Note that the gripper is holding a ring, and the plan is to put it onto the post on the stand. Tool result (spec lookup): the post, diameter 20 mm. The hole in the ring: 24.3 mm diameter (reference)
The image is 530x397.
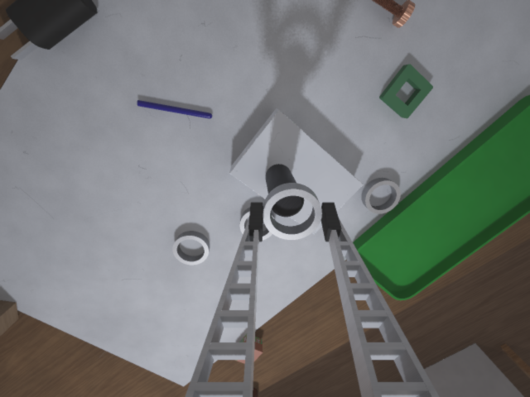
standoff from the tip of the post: 1.7 mm
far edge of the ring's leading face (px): [299, 230]

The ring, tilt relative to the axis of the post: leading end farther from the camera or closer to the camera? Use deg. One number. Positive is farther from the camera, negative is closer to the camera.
-2
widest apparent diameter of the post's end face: 28 px
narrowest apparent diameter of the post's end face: 25 px
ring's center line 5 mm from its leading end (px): [291, 212]

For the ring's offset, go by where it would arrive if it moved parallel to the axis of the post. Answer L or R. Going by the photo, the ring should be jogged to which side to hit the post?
L
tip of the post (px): [287, 203]

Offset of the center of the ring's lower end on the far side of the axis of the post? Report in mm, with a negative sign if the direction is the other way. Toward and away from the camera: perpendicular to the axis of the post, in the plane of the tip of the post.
3.0

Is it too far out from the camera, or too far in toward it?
Too far out from the camera, 3.0 mm.
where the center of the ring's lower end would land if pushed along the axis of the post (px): [290, 206]
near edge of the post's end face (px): [283, 190]
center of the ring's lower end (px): [291, 208]
